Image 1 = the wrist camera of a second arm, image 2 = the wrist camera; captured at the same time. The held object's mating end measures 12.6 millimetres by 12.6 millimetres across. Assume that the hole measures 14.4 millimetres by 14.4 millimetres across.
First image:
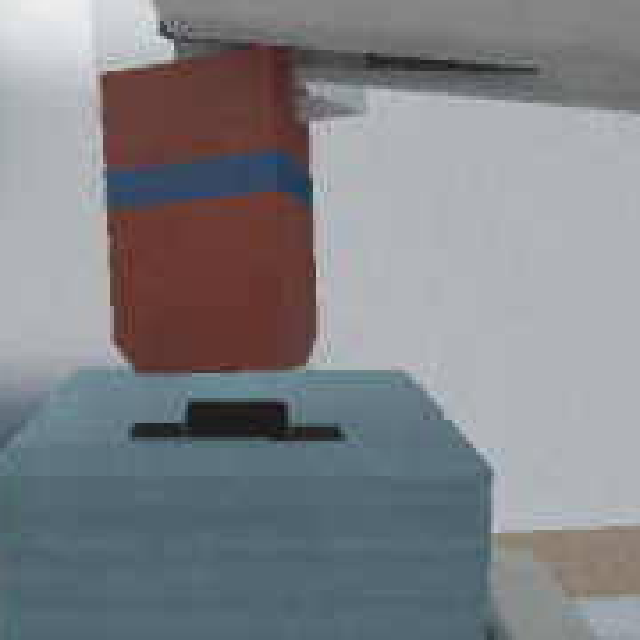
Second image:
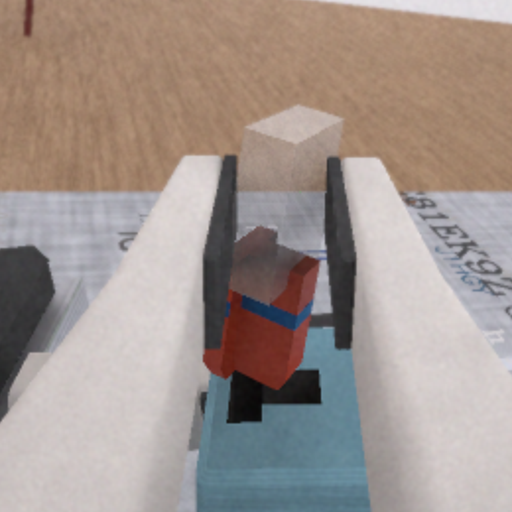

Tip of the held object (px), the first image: (243, 370)
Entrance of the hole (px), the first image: (236, 418)
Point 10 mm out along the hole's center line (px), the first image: (236, 278)
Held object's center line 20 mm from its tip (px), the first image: (229, 75)
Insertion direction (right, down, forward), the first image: [0.00, 0.98, 0.17]
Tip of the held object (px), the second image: (256, 367)
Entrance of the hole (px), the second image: (275, 386)
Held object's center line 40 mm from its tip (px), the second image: (296, 128)
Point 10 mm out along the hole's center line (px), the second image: (276, 333)
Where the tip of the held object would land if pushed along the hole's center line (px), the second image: (255, 389)
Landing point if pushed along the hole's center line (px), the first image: (243, 427)
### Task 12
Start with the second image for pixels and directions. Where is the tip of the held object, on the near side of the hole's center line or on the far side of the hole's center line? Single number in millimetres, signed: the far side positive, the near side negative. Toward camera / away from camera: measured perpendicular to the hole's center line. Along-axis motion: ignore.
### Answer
-0.4
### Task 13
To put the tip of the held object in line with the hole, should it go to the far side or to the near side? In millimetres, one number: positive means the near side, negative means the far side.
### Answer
-0.4
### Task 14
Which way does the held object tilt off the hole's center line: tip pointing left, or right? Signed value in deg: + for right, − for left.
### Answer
-8
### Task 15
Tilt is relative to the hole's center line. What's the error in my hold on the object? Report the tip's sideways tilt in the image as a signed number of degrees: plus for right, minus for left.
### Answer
-8°
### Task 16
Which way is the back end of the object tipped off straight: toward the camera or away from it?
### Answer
The back end is tipped away from the camera.
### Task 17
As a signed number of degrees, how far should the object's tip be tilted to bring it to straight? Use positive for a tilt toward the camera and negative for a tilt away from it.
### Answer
-3°
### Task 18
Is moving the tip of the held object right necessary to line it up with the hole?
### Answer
Yes
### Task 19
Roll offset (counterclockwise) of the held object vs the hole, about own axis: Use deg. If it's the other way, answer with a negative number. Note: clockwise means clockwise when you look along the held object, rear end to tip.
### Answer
-28
